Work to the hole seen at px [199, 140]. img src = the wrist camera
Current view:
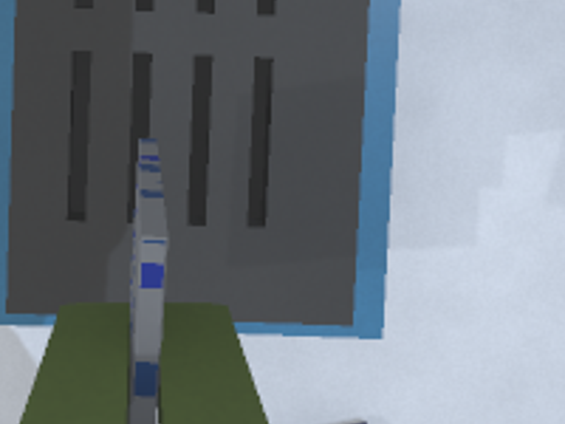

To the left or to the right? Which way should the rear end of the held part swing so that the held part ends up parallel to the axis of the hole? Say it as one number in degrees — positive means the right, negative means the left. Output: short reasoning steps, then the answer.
Leading end at (141, 236)
30 mm back along its center line: (144, 376)
If it were straight, that would be at (140, 375)
The difference has a component of 4.0 px to the right
At about 12.52 px/mm, that's 4.0 / 12.52 = 0.3 mm
Its rear end leans asin(0.3 / 30) = 1° that way, so its leading end points to the left
=> -1
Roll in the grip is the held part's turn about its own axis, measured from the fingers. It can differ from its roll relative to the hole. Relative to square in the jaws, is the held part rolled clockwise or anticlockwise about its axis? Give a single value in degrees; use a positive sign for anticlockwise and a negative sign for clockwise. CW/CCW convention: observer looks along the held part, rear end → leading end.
-3
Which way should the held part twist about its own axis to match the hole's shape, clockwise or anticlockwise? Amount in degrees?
Anticlockwise, 1 deg
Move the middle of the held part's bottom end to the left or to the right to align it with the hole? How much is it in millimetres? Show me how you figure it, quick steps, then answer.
Leading end at (141, 236), hole at (199, 140)
Gap along the axis ≈ 15.9 mm
Pushed straight in, it lands at (142, 194)
Its miss has a component of 64.3 px to the left
Scale that way ≈ 6.99 px/mm
Offset = 64.3 / 6.99 = 9.2 mm
=> Right, 9.2 mm
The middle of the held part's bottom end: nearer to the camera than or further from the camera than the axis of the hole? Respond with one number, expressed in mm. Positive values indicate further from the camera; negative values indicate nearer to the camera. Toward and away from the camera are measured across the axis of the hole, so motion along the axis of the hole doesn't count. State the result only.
6.6
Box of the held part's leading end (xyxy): [127, 137, 156, 333]
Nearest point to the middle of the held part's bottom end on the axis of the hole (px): (210, 172)
